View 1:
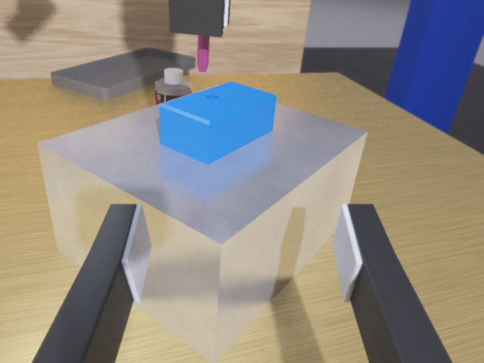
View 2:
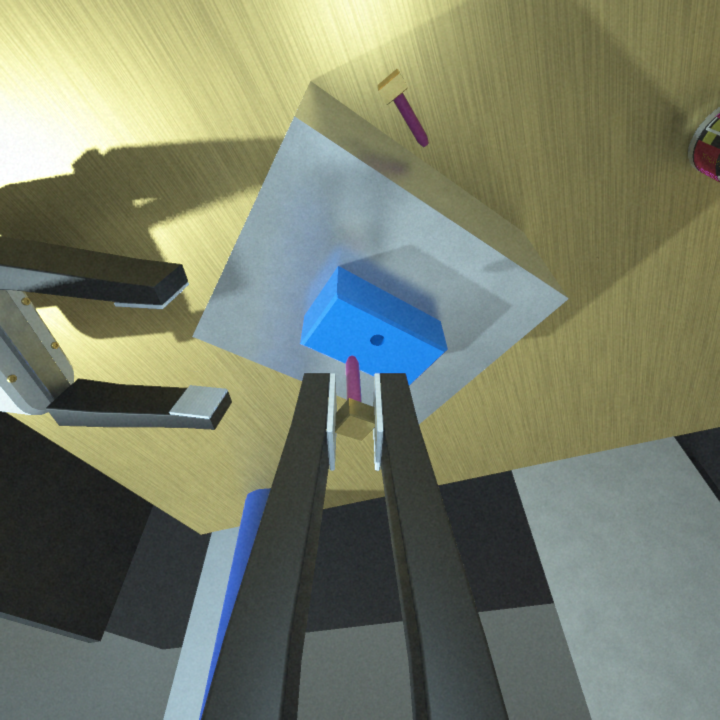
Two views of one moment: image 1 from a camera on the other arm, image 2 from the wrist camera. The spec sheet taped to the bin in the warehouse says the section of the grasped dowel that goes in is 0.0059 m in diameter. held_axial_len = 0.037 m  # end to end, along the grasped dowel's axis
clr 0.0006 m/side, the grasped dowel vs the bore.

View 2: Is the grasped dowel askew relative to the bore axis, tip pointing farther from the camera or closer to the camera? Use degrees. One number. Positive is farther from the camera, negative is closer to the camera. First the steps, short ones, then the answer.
Tip at (351, 358)
30 mm back along its center line: (354, 413)
If it were straight, that would be at (351, 413)
The difference has a component of 0.3 px farther from the camera
At about 1.67 px/mm, that's 0.3 / 1.67 = 0.2 mm
Its rear end leans asin(0.2 / 30) = 0° that way
Final answer: 0

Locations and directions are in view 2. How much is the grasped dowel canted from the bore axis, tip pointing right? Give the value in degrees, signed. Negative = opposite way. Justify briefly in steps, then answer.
Tip at (351, 358)
30 mm back along its center line: (354, 413)
If it were straight, that would be at (351, 413)
The difference has a component of 3.3 px right
At about 2.63 px/mm, that's 3.3 / 2.63 = 1.3 mm
Its rear end leans asin(1.3 / 30) = 2° that way, so its tip points left
Final answer: -2

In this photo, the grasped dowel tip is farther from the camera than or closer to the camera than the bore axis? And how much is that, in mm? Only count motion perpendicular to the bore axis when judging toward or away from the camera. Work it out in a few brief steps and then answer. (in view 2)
View 2: tip at (351, 358), bore at (377, 340)
View 1: tip at (202, 71), bore at (212, 96)
Let g be the gap along the axis, d the offset away from view 2's camera, and s the offset to the right in view 2
s ≈ -11.9 mm
In view 2 it looks 7.3 mm out along the axis: 0.66 g + 0.75 d + 0.04 s = 7.3
In view 1 it looks 12.7 mm out along the axis: 0.94 g - 0.03 d + 0.33 s = 12.7
Solving: g = 17.5 mm, d = -5.1 mm
Final answer: 5.1 mm closer
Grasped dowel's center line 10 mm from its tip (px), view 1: (203, 51)
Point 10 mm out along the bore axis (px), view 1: (213, 79)
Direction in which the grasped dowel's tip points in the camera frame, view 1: [-0.09, 0.88, 0.47]
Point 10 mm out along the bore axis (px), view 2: (378, 354)
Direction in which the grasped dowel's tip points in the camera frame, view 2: [-0.04, -0.68, 0.73]
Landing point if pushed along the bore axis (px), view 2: (352, 332)
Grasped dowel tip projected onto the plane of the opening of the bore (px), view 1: (201, 103)
